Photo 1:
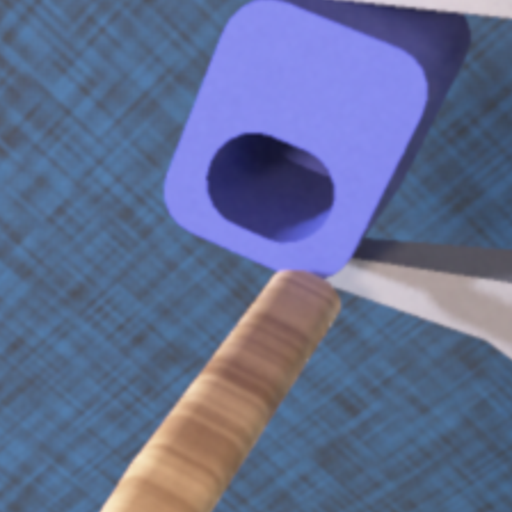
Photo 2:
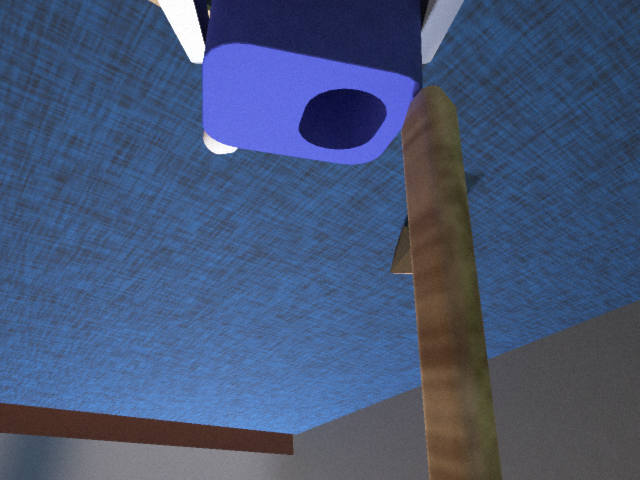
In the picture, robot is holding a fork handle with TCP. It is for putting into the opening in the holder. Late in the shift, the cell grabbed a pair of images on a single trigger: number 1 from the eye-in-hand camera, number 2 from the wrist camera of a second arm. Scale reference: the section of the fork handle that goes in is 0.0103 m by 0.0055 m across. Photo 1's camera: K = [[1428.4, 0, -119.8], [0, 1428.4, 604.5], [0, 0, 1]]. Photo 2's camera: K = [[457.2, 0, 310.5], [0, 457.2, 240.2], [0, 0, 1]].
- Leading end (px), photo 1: (312, 285)
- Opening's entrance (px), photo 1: (269, 188)
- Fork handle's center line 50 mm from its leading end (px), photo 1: (199, 447)
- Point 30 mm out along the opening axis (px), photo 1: (207, 253)
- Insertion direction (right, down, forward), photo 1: [0.46, -0.49, 0.74]
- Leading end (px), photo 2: (425, 98)
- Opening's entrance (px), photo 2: (341, 122)
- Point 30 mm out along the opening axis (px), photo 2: (334, 299)
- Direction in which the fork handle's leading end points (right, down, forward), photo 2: [-0.01, -0.96, 0.30]
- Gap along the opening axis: 1.0 mm
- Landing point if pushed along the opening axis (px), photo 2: (425, 92)
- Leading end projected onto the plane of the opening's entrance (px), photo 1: (314, 283)
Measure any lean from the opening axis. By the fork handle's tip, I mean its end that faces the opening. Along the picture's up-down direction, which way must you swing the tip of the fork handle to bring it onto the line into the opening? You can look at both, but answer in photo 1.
Downward
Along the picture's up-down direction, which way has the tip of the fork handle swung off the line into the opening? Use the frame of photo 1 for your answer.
Upward
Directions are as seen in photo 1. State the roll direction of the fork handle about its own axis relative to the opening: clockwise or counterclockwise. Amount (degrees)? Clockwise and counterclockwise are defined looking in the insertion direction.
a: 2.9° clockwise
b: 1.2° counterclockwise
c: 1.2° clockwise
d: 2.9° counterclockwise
a
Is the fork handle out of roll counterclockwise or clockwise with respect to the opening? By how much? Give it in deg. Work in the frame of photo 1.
Clockwise, 2.9°
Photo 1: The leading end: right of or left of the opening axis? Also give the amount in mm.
Right, 8.2 mm
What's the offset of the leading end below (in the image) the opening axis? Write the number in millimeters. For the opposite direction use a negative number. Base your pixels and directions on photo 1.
12.3
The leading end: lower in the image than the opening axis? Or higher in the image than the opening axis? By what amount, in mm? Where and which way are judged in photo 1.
Lower, 12.3 mm
